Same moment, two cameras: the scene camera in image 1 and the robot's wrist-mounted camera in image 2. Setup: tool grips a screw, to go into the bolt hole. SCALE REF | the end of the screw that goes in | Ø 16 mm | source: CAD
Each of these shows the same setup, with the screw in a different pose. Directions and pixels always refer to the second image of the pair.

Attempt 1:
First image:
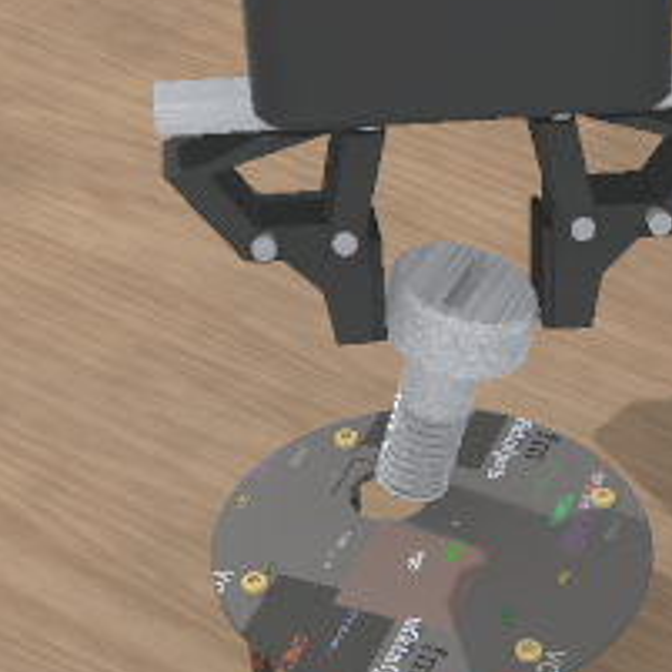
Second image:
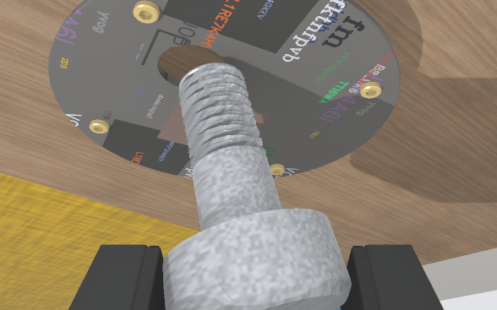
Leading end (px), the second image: (211, 83)

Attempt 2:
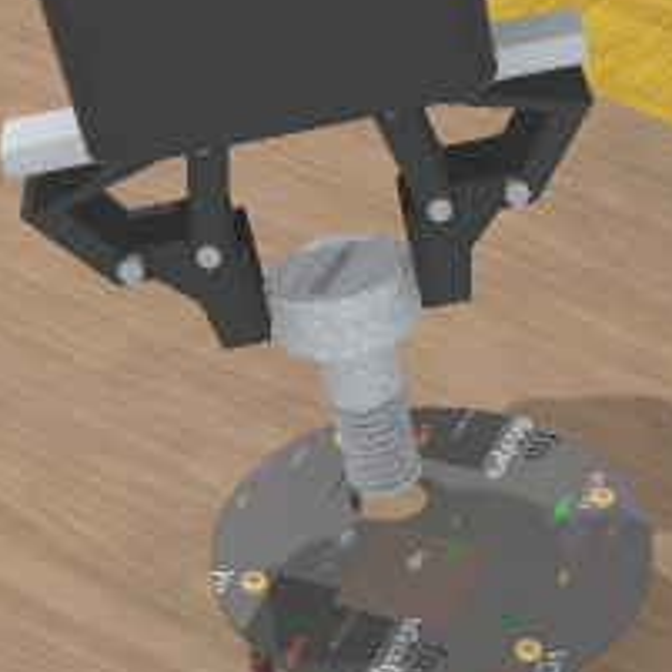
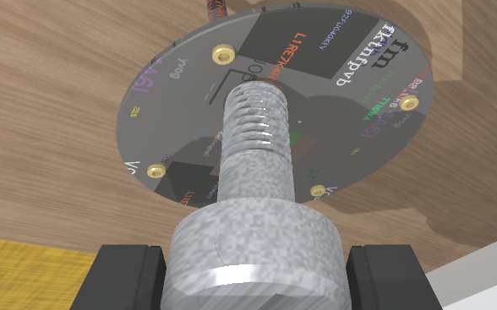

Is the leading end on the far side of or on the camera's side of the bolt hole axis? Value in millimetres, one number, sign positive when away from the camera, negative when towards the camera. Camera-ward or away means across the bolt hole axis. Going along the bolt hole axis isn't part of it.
-2.7

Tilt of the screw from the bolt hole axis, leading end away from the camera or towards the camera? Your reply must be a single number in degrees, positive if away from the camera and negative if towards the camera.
8
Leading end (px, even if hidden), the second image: (256, 102)

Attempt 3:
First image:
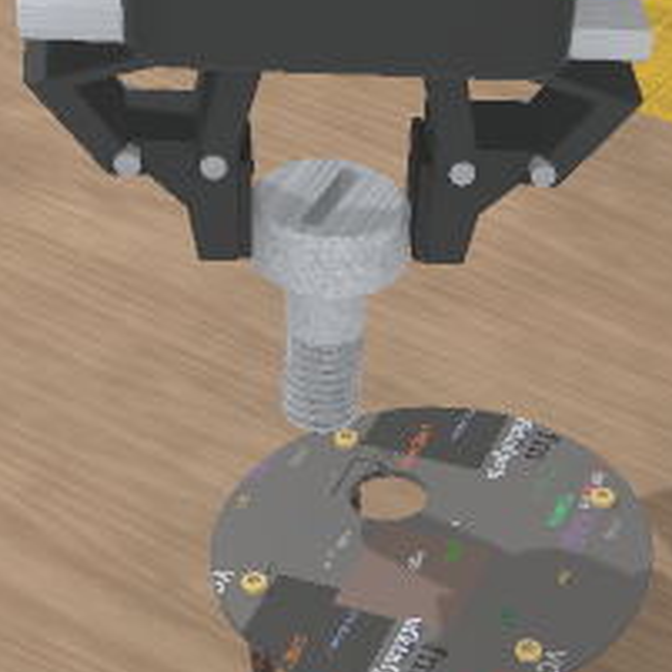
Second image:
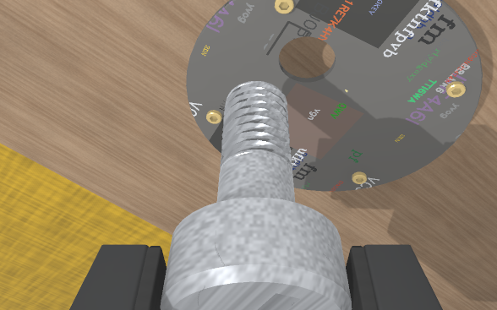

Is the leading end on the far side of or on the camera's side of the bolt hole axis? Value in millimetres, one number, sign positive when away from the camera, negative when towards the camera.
-1.7

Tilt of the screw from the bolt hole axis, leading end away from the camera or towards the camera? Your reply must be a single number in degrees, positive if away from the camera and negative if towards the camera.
-1
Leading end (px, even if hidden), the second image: (256, 102)

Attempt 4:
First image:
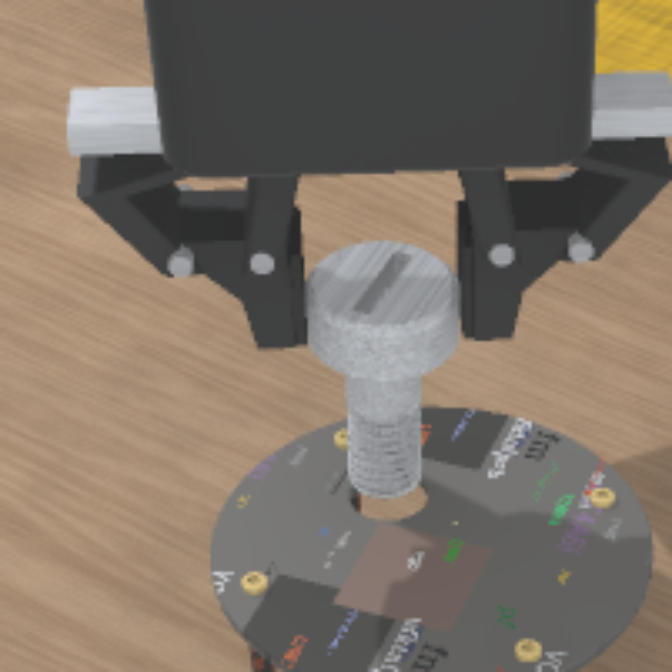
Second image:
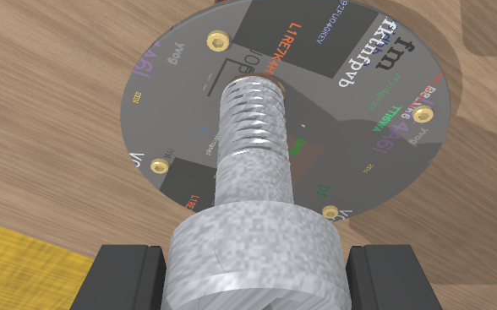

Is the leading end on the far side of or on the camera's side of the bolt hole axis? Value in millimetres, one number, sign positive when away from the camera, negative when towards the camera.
-2.8

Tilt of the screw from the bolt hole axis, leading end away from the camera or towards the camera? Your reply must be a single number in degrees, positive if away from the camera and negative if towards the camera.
-3
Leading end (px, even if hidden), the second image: (251, 97)

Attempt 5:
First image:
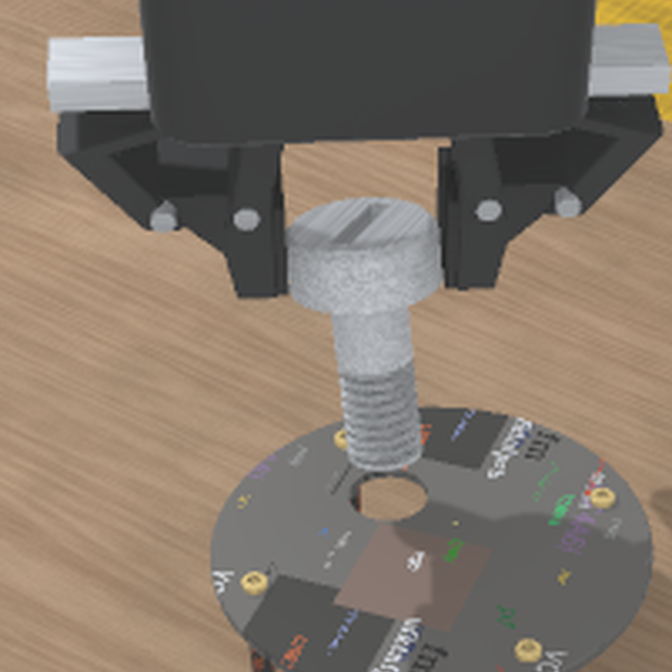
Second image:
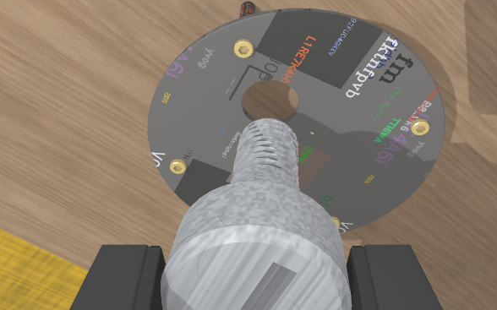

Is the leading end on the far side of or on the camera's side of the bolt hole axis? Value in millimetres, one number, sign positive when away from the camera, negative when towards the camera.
3.1

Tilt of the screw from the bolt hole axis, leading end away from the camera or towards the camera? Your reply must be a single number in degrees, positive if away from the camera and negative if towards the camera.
11
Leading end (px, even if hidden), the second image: (268, 142)

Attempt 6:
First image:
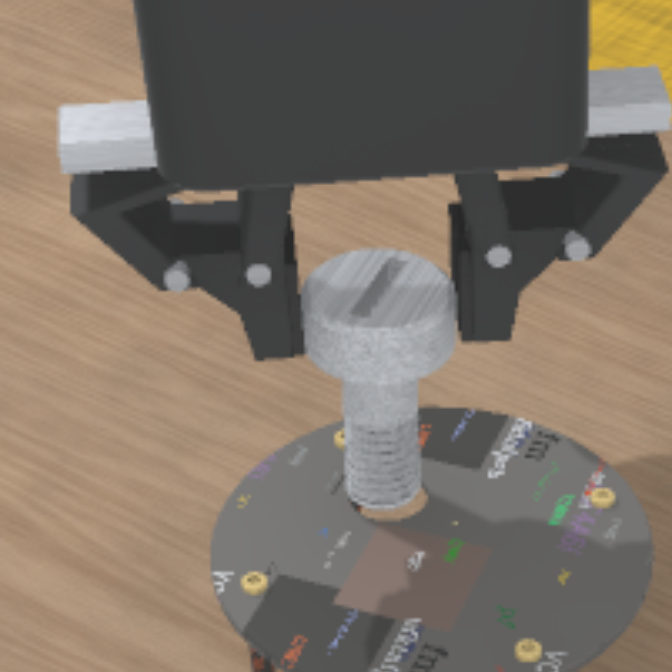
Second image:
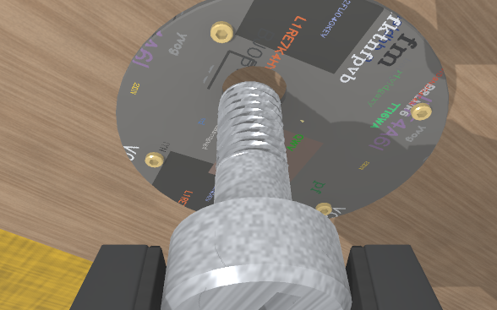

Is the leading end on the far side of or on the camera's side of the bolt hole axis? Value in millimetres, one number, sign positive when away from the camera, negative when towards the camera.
1.3

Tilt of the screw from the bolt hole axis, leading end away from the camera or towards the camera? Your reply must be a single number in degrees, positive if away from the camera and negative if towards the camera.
0
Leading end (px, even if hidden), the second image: (249, 103)
